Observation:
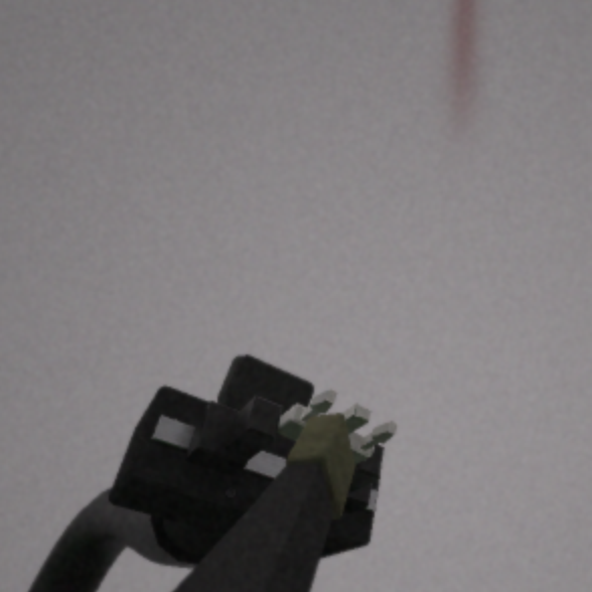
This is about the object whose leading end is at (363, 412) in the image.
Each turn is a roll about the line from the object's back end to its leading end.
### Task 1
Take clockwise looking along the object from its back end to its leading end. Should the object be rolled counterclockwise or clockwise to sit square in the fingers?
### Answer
clockwise
